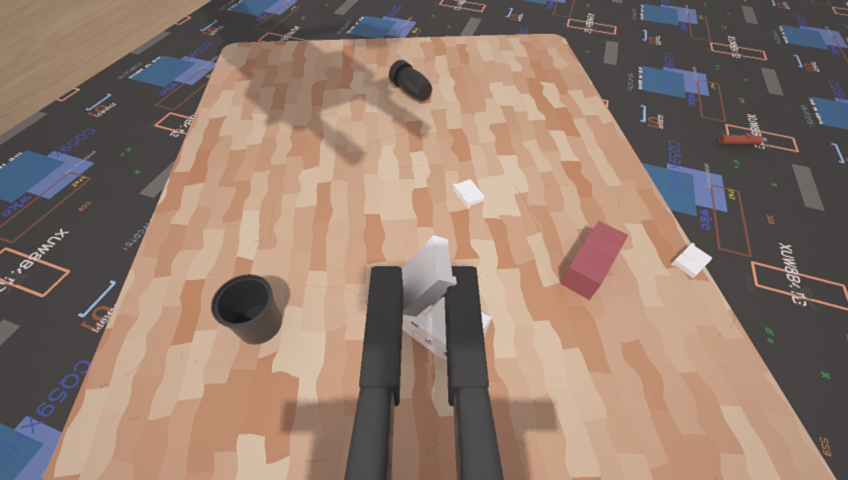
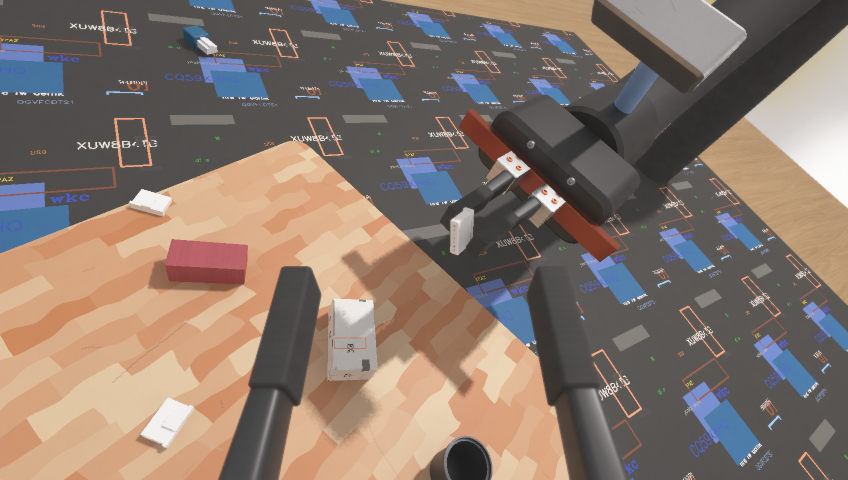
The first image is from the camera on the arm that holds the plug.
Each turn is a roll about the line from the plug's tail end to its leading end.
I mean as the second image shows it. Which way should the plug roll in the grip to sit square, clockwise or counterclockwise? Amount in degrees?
clockwise, 30°
